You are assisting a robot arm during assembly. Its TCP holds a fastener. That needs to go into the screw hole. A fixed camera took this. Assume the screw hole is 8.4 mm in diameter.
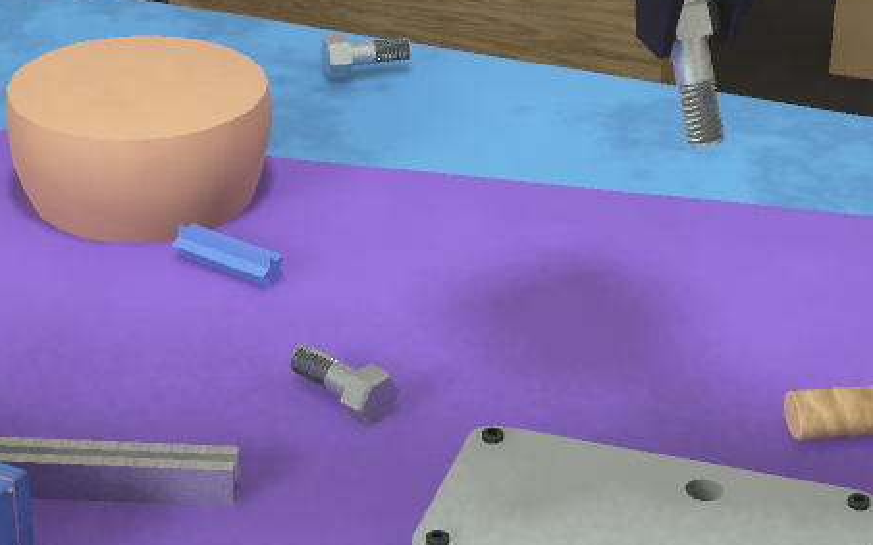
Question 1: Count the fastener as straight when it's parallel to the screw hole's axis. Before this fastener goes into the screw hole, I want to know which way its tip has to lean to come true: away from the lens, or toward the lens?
Away from the lens

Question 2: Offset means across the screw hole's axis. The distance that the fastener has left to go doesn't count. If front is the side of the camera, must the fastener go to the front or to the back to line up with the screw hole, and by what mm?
To the back, 4 mm.

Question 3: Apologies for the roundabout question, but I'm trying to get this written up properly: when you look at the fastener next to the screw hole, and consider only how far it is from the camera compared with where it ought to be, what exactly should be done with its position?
Move it farther from the camera

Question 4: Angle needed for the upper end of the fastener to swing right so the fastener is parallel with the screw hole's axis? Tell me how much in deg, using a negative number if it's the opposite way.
+15.0

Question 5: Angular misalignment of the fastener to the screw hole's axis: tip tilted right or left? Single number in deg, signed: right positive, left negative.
+15.0

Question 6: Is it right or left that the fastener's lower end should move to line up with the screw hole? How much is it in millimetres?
6 mm right

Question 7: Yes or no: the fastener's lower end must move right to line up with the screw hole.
Yes
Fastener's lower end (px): (706, 142)
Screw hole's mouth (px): (704, 489)
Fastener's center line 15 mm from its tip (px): (693, 69)
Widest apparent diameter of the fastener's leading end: 38 px
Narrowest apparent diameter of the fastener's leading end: 7 px
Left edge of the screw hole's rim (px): (685, 487)
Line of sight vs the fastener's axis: 79.9 degrees
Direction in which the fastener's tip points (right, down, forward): [0.19, 0.96, 0.18]
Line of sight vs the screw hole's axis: 55.4 degrees
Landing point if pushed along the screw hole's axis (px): (677, 498)
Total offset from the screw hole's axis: 7 mm
